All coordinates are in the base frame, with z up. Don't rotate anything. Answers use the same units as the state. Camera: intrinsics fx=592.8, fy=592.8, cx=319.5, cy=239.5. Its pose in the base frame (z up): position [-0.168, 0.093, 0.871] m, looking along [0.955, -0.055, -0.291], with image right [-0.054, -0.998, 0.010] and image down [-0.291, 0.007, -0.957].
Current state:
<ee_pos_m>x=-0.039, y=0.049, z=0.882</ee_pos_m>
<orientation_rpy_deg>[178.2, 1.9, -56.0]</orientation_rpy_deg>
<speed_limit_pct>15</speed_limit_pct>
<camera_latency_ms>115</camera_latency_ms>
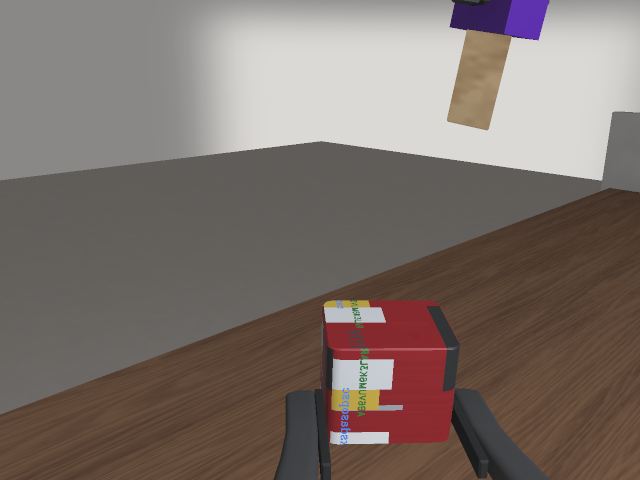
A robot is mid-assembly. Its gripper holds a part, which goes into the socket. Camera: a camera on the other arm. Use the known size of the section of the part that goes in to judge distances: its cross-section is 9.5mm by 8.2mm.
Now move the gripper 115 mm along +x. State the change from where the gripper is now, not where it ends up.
x=0.115, y=0.000, z=0.000

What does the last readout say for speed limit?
15%

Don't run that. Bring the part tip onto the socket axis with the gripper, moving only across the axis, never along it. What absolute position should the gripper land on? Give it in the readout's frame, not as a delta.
x=-0.038, y=0.058, z=0.882
